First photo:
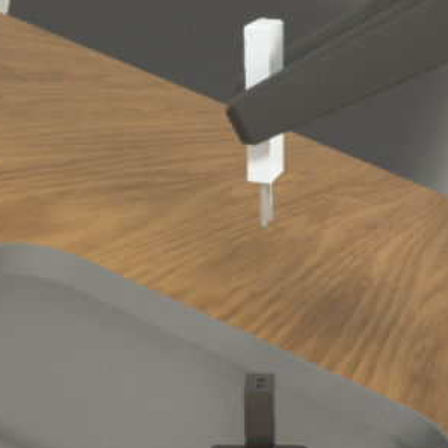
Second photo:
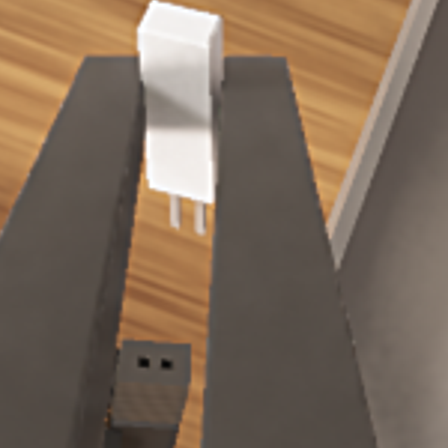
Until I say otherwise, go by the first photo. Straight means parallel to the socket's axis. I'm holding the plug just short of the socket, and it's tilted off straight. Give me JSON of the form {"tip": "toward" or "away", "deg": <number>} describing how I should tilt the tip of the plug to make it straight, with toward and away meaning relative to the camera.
{"tip": "toward", "deg": 9}
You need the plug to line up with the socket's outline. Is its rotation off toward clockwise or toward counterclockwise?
It's off toward clockwise.
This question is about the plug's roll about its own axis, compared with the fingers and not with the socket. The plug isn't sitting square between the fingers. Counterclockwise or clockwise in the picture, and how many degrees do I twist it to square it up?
Counterclockwise, 17°
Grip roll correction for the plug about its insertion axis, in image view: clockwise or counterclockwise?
counterclockwise
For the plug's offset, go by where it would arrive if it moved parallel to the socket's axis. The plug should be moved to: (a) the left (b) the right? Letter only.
a
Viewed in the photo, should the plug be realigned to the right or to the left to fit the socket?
Left
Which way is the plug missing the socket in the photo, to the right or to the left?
It's missing it to the right.
